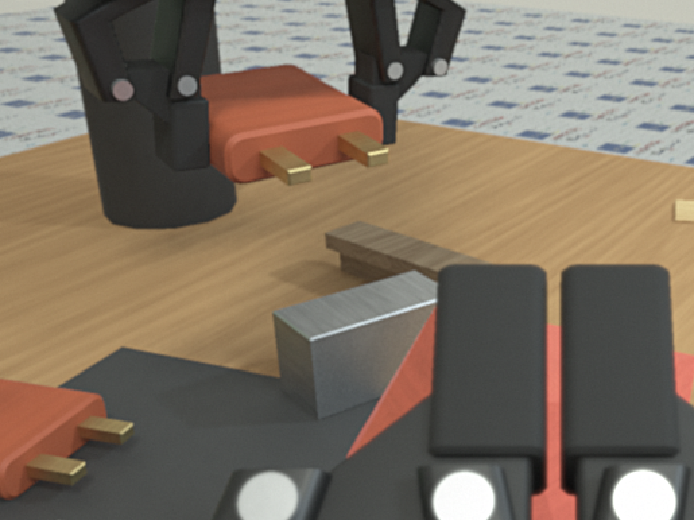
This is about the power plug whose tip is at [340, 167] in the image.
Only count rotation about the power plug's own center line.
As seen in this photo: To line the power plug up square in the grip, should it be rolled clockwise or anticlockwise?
clockwise
